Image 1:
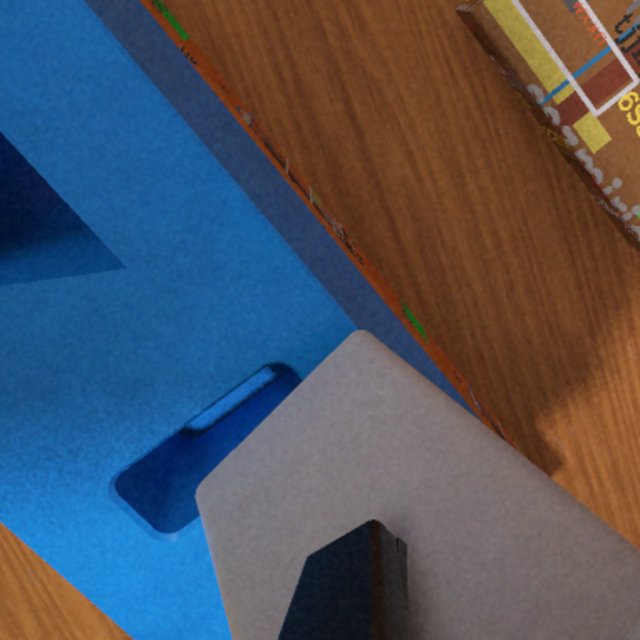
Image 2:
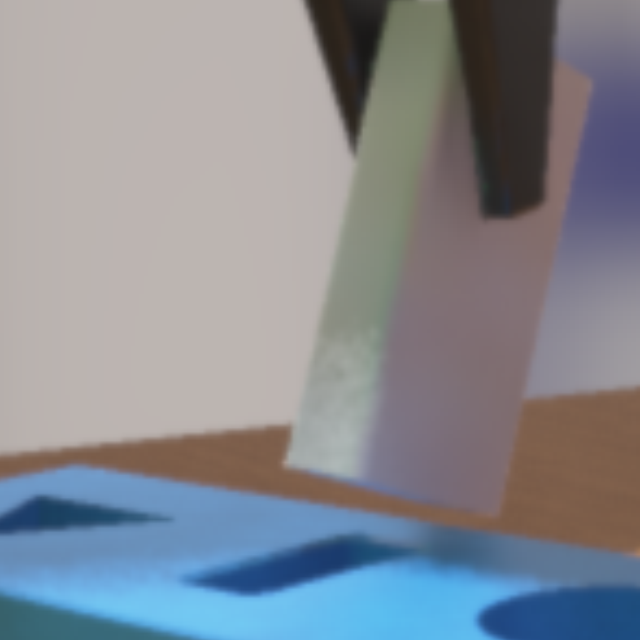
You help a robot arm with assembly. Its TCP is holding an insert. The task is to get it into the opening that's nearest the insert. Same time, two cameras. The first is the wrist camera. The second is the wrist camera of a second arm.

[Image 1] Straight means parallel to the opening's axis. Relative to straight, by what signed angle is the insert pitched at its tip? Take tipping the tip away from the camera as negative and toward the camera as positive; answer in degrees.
-11°
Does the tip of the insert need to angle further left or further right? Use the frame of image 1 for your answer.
Further right
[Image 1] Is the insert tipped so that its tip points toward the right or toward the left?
Its tip points toward the left.
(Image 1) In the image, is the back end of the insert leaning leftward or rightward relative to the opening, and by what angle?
Rightward, 15°
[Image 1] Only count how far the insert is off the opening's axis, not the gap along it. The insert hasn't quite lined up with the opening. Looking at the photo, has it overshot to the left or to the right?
It has overshot to the right.
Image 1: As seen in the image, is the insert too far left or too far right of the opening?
Too far right
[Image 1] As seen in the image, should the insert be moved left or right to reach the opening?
Left
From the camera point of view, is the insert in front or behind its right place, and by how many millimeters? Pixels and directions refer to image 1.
In front, 10.4 mm
